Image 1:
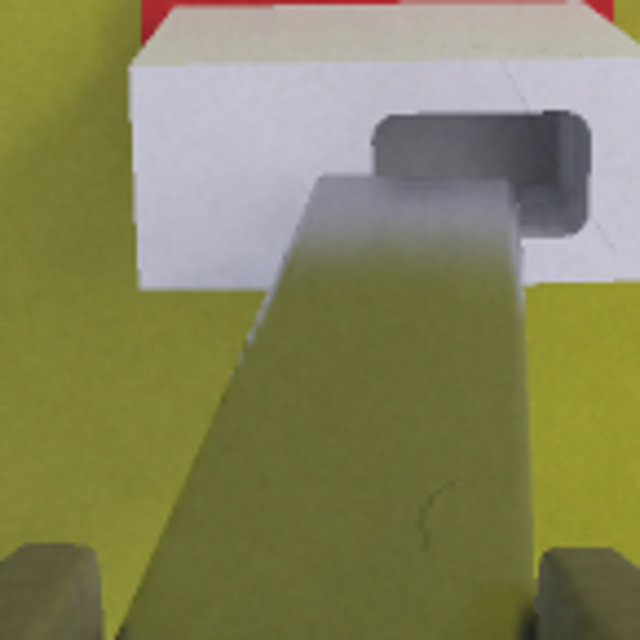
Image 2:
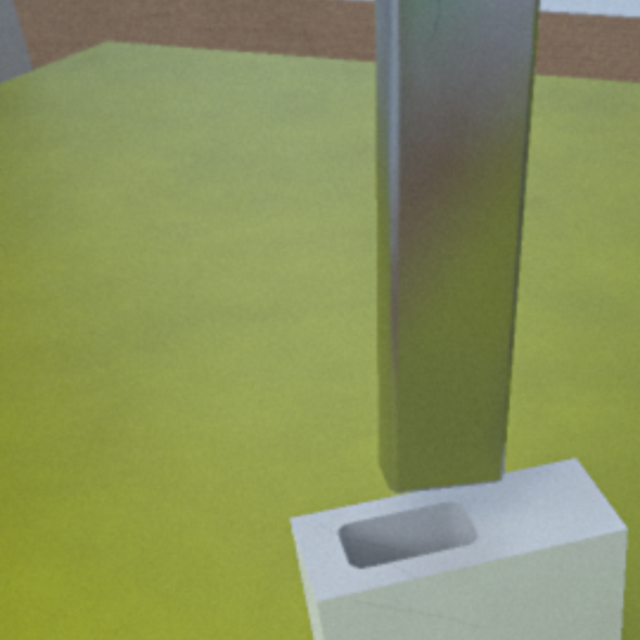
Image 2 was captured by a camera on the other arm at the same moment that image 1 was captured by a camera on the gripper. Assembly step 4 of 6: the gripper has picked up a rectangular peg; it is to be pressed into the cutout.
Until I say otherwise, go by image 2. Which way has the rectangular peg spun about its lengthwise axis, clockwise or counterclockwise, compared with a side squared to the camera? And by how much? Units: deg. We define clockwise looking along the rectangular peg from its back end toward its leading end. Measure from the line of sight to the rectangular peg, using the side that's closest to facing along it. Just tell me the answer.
counterclockwise, 16°
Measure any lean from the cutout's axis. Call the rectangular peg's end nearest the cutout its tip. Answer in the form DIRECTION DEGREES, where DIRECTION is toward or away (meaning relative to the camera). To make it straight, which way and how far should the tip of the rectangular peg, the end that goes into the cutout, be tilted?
away 3
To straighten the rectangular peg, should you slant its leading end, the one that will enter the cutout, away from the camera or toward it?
away
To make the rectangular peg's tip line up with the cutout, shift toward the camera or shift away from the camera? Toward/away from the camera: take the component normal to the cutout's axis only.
toward
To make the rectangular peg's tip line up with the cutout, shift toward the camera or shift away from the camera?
toward
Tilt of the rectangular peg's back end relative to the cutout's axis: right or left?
right
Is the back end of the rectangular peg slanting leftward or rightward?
It slants rightward.
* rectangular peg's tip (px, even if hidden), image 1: (415, 226)
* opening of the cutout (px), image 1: (482, 176)
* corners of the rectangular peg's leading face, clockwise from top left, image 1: (324, 180), (509, 186), (506, 272), (324, 265)
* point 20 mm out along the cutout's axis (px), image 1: (502, 225)
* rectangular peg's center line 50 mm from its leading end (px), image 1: (379, 427)
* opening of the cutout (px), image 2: (407, 533)
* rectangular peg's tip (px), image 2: (440, 474)
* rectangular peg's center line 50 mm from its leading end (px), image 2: (450, 186)
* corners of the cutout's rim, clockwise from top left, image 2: (334, 526), (459, 499), (482, 541), (351, 571)
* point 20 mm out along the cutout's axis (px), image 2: (397, 438)
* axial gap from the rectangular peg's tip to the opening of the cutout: 0.90 cm
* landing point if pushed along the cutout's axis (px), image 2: (444, 515)
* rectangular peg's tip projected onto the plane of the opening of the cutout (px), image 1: (411, 204)
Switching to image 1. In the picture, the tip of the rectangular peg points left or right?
right
